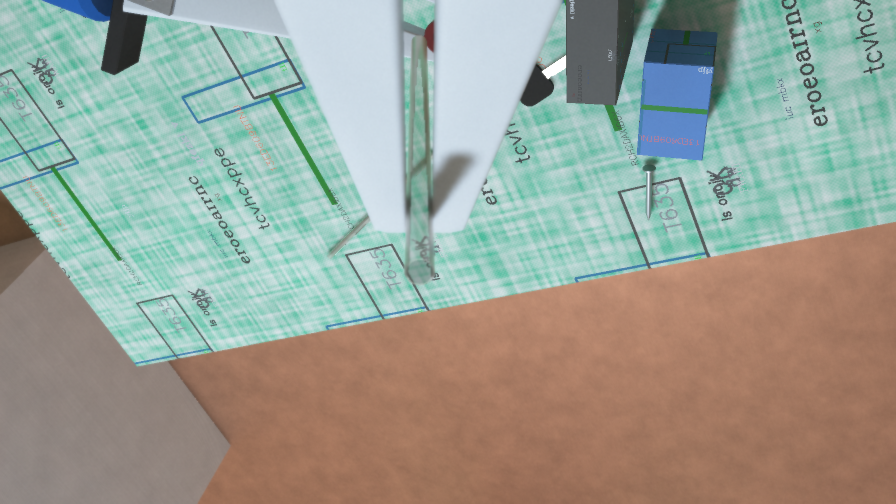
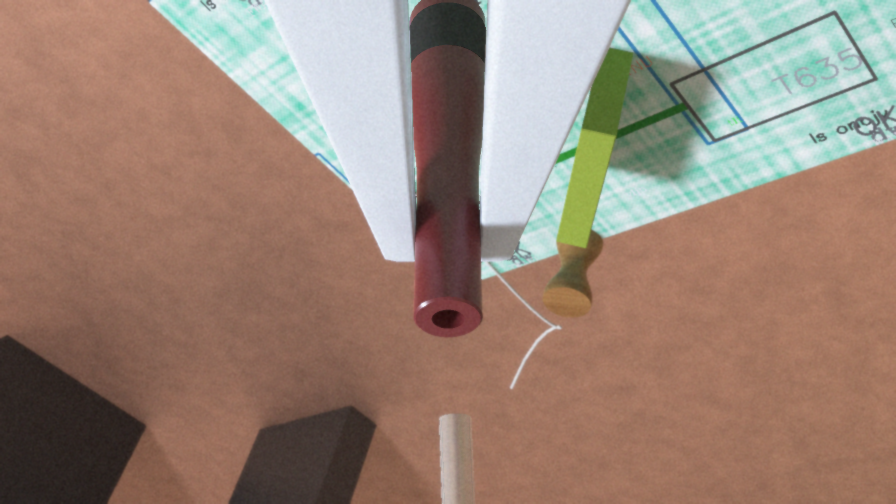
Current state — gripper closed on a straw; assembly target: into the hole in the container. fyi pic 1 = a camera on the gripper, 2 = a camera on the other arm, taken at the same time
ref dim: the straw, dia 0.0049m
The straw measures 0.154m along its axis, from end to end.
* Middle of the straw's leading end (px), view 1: x=419, y=43
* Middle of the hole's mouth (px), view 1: x=441, y=37
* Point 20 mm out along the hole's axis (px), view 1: x=429, y=50
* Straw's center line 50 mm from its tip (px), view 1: x=419, y=89
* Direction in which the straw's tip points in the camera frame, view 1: [-0.03, -0.44, 0.90]
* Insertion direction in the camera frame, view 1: [0.18, -0.40, 0.90]
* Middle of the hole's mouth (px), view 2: x=448, y=319
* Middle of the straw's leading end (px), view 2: x=455, y=418
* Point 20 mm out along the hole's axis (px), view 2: x=448, y=423
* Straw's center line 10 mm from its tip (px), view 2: x=457, y=483
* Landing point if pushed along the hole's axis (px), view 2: x=454, y=306
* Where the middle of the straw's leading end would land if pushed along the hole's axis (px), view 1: x=432, y=30
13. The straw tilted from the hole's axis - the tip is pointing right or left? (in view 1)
Left
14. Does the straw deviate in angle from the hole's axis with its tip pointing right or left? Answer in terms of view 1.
Left
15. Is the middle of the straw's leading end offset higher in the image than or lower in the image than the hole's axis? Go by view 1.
Higher
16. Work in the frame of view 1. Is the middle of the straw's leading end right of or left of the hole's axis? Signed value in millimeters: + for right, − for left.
-3.1
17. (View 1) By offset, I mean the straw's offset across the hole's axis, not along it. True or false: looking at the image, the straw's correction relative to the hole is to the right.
True
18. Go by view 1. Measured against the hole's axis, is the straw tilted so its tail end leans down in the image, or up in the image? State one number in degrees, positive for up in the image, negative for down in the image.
-2
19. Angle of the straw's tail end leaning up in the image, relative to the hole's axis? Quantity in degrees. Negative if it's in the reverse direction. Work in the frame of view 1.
-2
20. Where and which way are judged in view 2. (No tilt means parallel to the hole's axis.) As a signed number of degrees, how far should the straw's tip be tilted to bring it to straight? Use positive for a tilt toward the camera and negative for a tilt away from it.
-12°
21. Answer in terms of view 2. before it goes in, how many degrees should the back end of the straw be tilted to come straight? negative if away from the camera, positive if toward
+12°
